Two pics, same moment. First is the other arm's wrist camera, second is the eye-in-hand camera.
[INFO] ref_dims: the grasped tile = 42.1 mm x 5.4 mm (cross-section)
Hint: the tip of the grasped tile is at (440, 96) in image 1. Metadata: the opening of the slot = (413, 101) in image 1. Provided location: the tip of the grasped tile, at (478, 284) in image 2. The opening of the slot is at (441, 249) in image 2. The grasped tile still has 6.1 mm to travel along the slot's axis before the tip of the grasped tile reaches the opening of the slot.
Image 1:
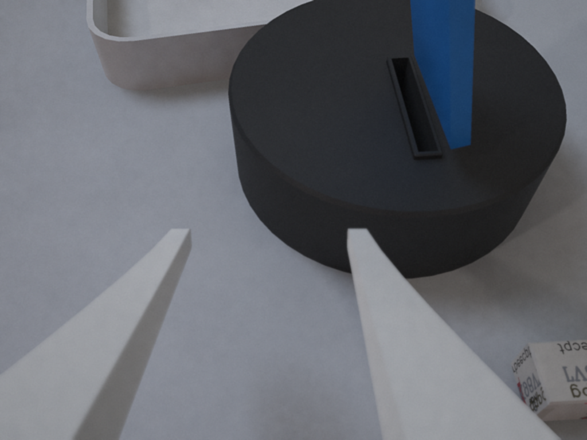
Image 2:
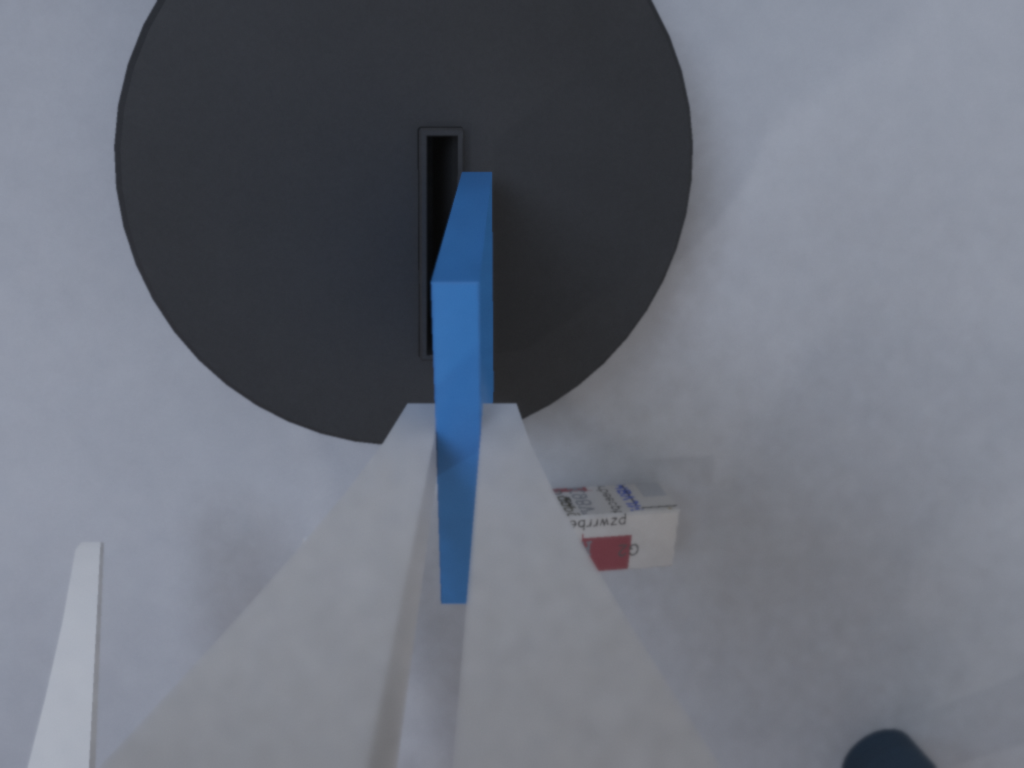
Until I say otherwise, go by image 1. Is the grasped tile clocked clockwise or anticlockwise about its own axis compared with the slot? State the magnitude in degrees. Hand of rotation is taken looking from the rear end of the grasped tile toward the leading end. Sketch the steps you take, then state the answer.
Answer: Across its leading end, its midline runs from (431, 99) to (449, 94)
Matched to the slot, that would run from (431, 98) to (449, 94)
So it's rolled about 2° anticlockwise
Answer: Anticlockwise, 2°
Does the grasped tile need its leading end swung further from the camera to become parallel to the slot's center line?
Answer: No
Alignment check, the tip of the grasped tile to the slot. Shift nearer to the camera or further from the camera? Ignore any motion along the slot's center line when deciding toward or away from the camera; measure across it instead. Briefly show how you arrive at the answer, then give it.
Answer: Image 1: leading end at (440, 96), slot at (413, 101)
Image 2: leading end at (478, 284), slot at (441, 249)
Let g be the gap along the axis, d the offset away from image 1's camera, and s the offset to the right in image 1
s ≈ 7.5 mm
In image 1 it looks 2.7 mm out along the axis: 0.76 g + 0.65 d - 0.02 s = 2.7
In image 2 it looks 2.0 mm across the axis (right is positive): 0.82 d + 0.57 s = 2.0
Solving: g = 6.1 mm, d = -2.8 mm
Answer: Further
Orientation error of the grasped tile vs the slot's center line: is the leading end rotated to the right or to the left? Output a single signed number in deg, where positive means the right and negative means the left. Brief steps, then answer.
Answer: Leading end at (440, 96)
30 mm back along its center line: (437, 8)
If it were straight, that would be at (465, 5)
The difference has a component of 26.1 px to the left
At about 4.04 px/mm, that's 26.1 / 4.04 = 6.5 mm
Its rear end leans asin(6.5 / 30) = 13° that way, so its leading end points to the right
Answer: 13
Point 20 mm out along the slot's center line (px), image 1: (425, 46)
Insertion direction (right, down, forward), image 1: [0.00, 0.59, 0.81]
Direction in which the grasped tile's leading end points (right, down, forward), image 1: [0.23, 0.57, 0.79]
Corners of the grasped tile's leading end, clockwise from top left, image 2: (462, 171), (491, 171), (493, 388), (465, 388)
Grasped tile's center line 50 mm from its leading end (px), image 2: (467, 379)
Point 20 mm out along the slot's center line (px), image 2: (461, 278)
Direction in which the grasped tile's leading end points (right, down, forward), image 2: [0.00, -0.36, 0.93]
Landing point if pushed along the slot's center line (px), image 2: (472, 275)
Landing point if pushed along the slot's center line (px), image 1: (436, 112)
